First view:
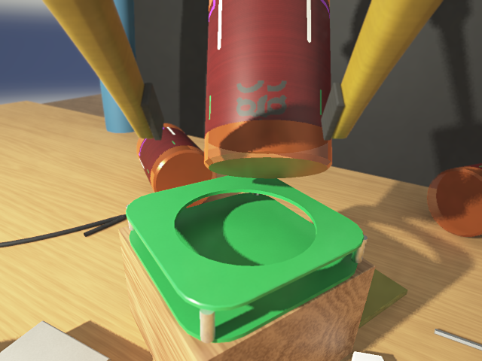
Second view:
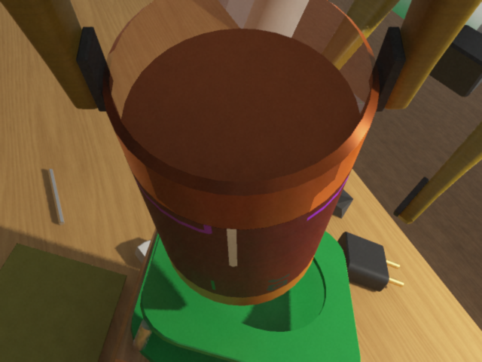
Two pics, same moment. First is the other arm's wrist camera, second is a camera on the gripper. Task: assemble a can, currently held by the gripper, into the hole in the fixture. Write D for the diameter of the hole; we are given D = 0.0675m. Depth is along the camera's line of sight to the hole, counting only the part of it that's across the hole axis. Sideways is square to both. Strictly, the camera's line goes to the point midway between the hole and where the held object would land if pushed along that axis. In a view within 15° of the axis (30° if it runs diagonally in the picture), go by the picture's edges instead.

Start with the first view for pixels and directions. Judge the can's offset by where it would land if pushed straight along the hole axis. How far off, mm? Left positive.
-8.8 mm
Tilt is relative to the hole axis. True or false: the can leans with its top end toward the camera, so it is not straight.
False
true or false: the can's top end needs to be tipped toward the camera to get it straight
true
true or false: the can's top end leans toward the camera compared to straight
false
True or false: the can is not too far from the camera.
False
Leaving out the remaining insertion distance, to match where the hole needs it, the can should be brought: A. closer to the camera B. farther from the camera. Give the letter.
A
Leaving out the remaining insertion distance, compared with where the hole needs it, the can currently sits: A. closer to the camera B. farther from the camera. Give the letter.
B
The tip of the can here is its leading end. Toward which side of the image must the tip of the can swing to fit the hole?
Left
